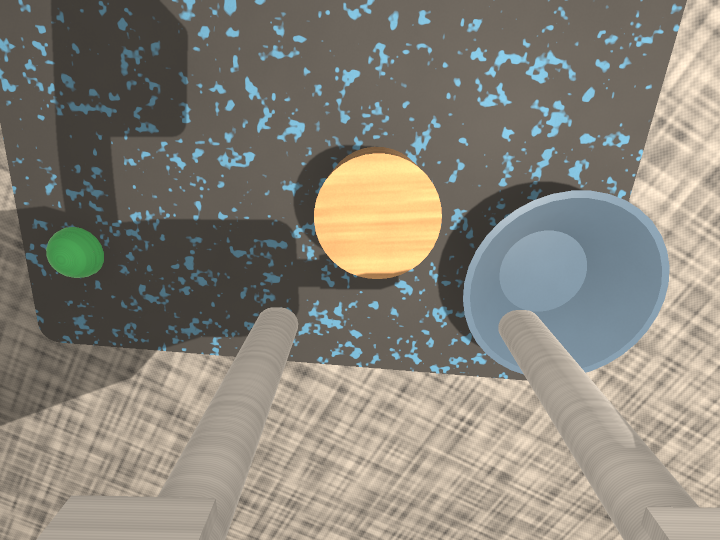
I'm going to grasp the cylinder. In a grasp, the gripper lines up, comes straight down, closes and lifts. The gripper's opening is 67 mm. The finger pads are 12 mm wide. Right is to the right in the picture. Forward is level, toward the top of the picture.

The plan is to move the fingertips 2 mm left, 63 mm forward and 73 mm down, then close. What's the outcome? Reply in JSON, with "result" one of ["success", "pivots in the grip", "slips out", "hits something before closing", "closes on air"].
{"result": "closes on air"}

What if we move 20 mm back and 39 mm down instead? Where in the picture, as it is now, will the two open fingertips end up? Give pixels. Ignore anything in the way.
(314, 324) and (467, 325)

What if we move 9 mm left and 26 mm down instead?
(285, 293) and (455, 295)

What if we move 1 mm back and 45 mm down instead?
(314, 278) and (468, 280)

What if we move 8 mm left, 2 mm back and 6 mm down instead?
(279, 319) and (470, 321)

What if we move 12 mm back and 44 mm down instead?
(314, 302) and (466, 304)

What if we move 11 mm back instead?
(299, 353) and (494, 355)

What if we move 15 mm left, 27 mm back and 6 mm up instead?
(256, 400) and (450, 403)

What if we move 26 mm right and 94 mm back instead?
(372, 531) and (538, 534)
